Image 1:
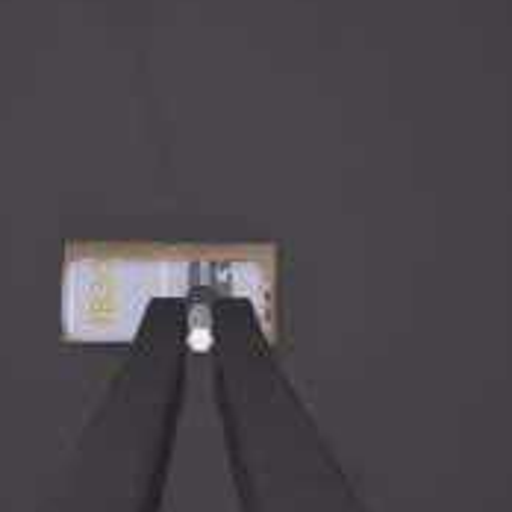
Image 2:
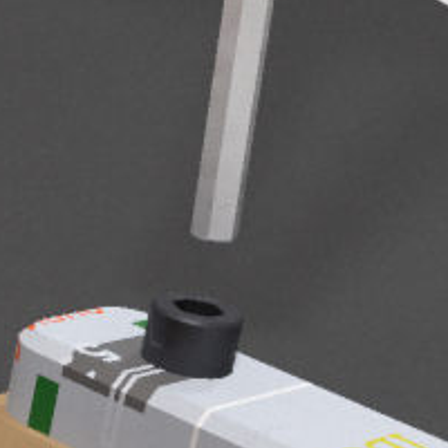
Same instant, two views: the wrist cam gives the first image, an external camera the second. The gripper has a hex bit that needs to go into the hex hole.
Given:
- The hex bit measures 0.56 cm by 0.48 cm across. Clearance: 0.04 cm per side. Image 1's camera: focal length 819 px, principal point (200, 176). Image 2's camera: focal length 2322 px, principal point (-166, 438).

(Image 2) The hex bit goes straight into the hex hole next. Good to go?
No. Tilt the hex bit's rear end 3.9° to the right, pivoting on its leading end. Turn it 21.4° clockwise, as seen from its rear end. Then slide it straight in.
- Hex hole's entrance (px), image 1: (201, 308)
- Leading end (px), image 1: (200, 312)
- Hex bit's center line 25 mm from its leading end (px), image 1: (200, 323)
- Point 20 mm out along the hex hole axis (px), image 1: (197, 319)
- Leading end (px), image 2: (213, 236)
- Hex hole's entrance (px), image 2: (198, 307)
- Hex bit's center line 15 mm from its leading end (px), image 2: (232, 109)
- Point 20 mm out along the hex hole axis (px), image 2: (235, 142)
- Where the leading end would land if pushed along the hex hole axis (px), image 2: (197, 307)
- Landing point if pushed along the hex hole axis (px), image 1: (201, 308)

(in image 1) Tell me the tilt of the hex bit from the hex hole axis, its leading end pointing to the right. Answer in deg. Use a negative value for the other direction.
-3.0

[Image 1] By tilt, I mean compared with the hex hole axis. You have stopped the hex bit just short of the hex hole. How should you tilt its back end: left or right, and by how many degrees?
Left, 3.0°
